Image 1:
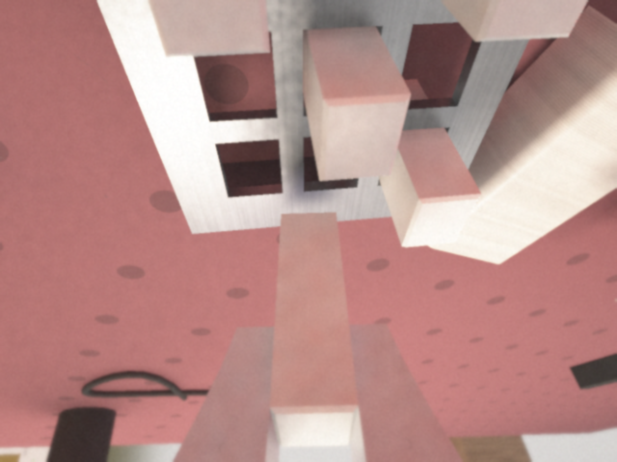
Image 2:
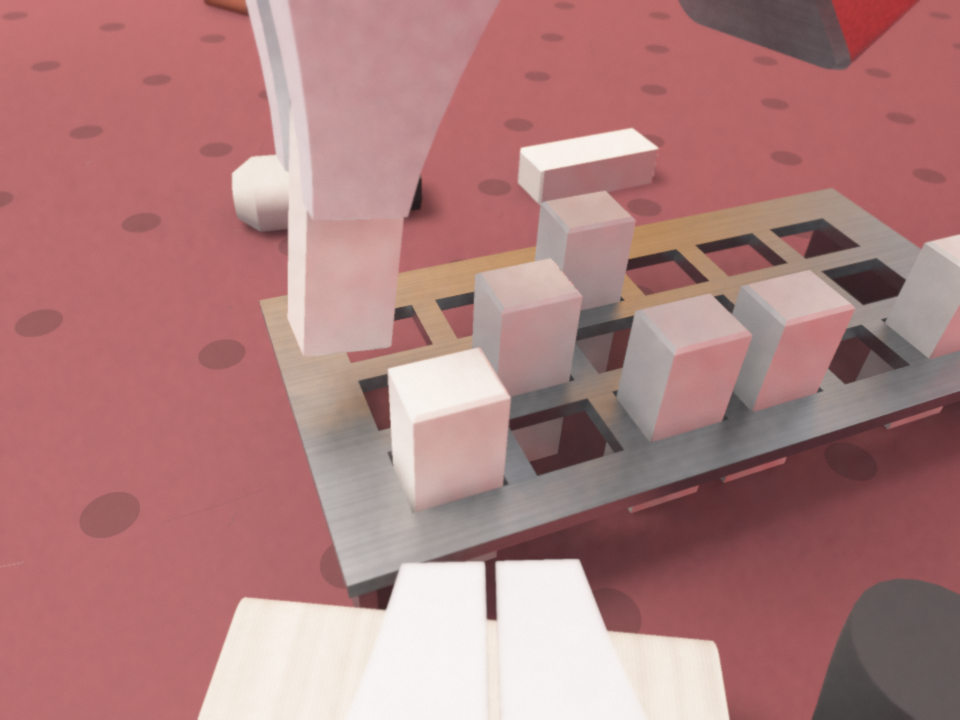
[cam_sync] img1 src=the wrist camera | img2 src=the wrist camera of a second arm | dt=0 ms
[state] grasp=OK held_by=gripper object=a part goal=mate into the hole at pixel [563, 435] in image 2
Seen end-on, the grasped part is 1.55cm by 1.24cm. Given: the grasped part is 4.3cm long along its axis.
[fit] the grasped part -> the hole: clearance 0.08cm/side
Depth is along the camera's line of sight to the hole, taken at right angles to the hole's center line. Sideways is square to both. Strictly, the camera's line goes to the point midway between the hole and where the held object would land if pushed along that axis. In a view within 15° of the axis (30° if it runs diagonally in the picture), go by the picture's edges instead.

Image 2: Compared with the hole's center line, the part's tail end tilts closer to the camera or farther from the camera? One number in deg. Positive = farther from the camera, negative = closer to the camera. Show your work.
If it were straight, the part would be seen about 50° from end-on
It's seen about 58° from end-on
Its tail end leans 58 - 50 = 8° farther from the camera, so its leading end points closer to the camera
Answer: 8
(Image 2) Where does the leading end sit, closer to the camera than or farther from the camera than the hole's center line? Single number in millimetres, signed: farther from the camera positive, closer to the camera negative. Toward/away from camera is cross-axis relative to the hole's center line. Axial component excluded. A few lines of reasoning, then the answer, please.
Image 2: leading end at (338, 335), hole at (563, 435)
Image 1: leading end at (309, 235), hole at (437, 69)
Let g be the gap along the axis, d the offset away from image 2's camera, and s the offset to the right in image 2
s ≈ -40.7 mm
In image 2 it looks 10.7 mm out along the axis: 0.69 g + 0.71 d + 0.15 s = 10.7
In image 1 it looks 13.0 mm out along the axis: 0.6 g - 0.71 d - 0.36 s = 13.0
Solving: g = 11.7 mm, d = 12.3 mm
Answer: 12.3
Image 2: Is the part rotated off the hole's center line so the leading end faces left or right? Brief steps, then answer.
Leading end at (338, 335)
20 mm back along its center line: (344, 233)
If it were straight, that would be at (328, 240)
The difference has a component of 13.4 px right
At about 6.15 px/mm, that's 13.4 / 6.15 = 2.2 mm
Its tail end leans asin(2.2 / 20) = 6° that way, so its leading end points left
Answer: Left
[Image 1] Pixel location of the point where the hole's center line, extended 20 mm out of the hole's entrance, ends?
(479, 133)
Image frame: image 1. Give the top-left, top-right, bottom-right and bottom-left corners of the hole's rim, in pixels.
(412, 24), (489, 20), (457, 106), (393, 110)
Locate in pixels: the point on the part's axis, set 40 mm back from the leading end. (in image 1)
(313, 408)
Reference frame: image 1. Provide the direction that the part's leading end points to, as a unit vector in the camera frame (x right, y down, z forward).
[-0.01, -0.68, 0.73]
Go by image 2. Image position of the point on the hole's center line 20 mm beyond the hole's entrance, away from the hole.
(577, 351)
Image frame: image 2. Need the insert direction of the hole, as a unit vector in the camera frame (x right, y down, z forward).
[-0.04, 0.75, 0.66]
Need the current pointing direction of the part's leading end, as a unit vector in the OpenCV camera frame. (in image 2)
[-0.14, 0.83, 0.54]
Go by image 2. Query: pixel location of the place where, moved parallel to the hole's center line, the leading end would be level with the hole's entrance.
(344, 384)
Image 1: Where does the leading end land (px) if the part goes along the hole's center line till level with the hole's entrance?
(303, 199)
